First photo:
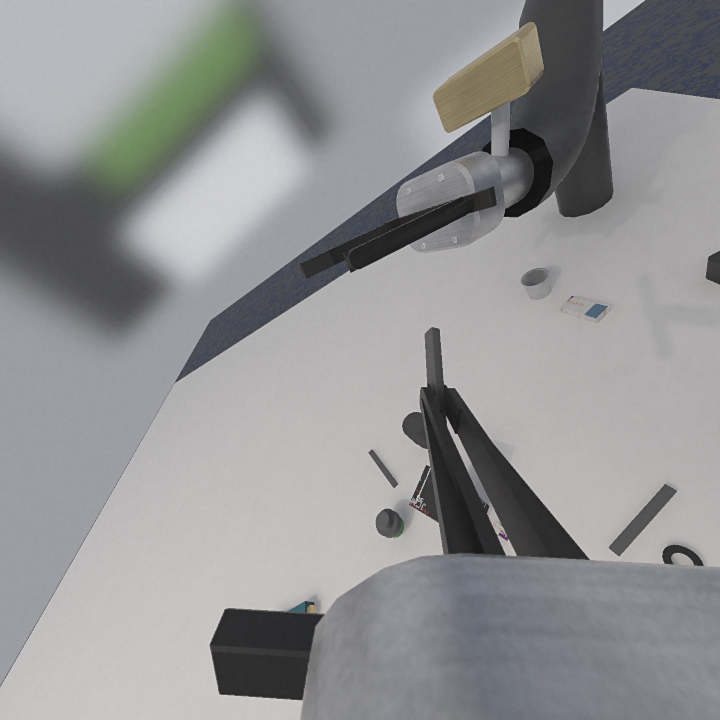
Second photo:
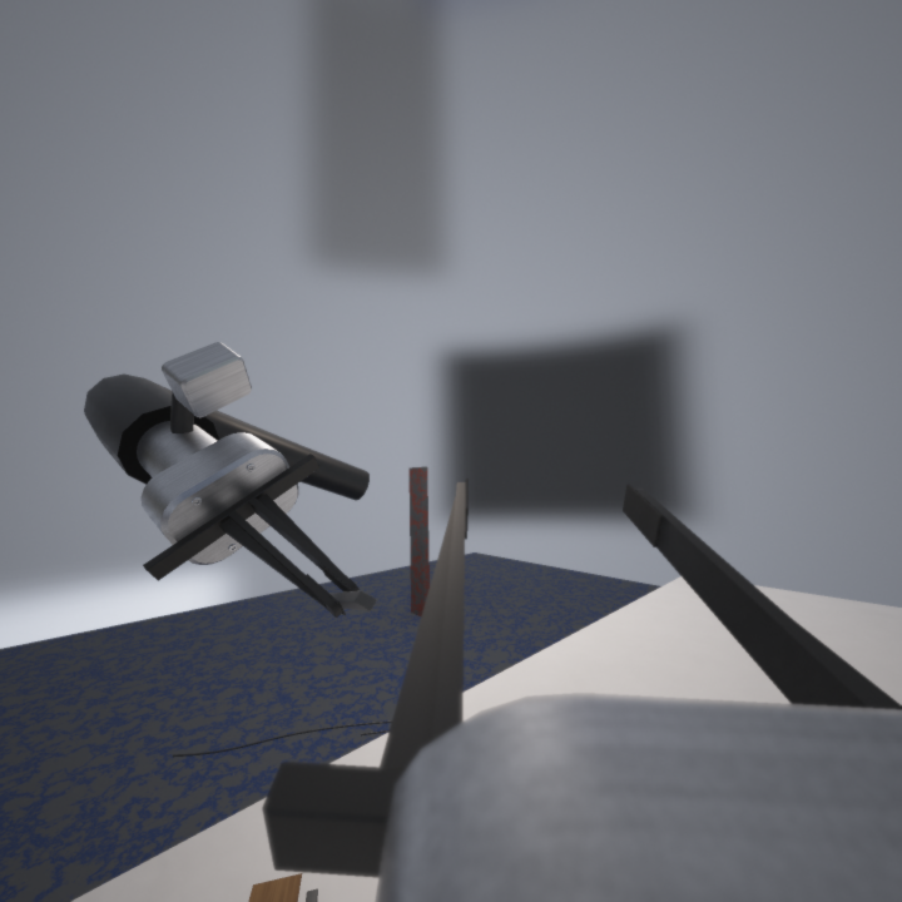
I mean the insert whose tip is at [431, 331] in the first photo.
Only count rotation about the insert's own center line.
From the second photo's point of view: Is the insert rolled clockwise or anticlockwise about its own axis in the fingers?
Anticlockwise
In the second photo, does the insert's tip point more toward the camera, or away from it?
Toward
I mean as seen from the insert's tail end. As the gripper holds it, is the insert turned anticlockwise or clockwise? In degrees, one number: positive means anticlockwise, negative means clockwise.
-19
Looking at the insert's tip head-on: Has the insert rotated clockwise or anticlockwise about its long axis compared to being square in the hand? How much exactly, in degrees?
19° anticlockwise
